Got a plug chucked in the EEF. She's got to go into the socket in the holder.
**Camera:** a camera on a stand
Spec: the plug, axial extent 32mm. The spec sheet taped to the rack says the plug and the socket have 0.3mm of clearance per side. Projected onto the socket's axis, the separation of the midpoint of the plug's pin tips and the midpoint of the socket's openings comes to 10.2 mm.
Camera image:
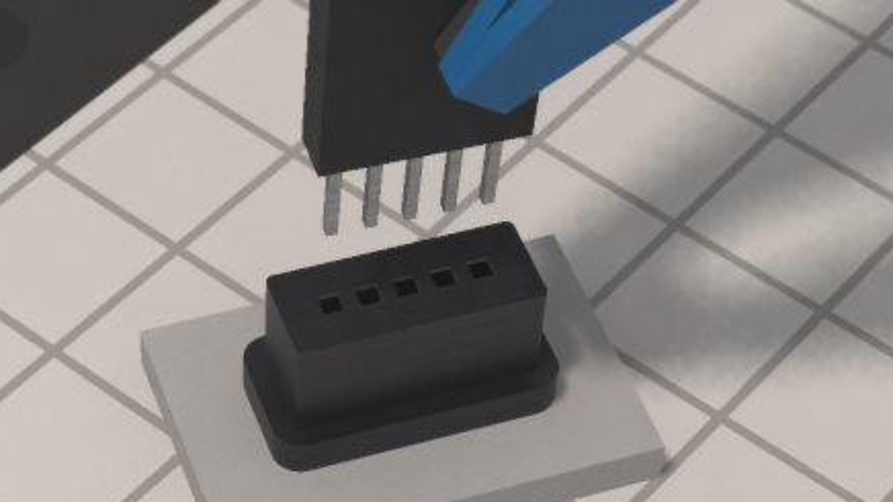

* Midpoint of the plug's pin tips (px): (408, 215)
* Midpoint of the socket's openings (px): (406, 285)
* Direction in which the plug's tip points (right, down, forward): [-0.05, 0.55, 0.83]
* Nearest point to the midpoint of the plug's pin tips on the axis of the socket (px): (412, 204)
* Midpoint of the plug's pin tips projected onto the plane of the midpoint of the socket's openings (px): (402, 296)

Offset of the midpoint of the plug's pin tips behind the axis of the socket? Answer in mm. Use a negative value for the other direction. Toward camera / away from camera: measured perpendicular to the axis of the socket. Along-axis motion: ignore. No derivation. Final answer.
-1.3

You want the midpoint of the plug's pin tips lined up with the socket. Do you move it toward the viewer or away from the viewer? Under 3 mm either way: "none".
none

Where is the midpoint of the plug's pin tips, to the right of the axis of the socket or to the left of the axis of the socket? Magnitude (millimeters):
Left, 0.3 mm

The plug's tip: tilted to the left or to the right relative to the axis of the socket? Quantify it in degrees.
Left, 2°

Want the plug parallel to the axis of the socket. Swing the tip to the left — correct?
No

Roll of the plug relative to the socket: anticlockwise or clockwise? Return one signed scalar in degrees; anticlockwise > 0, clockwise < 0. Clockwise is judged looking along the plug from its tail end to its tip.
-1

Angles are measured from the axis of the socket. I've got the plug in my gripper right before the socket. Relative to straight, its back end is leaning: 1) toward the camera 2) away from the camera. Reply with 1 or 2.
1

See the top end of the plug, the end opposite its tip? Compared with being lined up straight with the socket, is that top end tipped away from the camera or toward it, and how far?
Toward the camera, 2 degrees.
